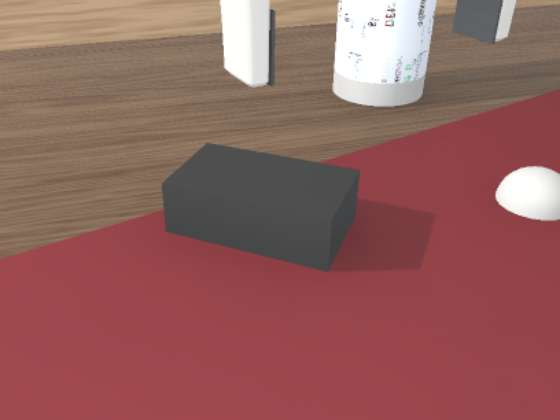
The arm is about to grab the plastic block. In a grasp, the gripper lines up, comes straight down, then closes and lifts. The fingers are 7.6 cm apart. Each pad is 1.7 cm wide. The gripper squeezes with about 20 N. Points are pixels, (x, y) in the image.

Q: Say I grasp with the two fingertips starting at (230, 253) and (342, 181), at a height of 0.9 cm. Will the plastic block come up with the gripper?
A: Yes
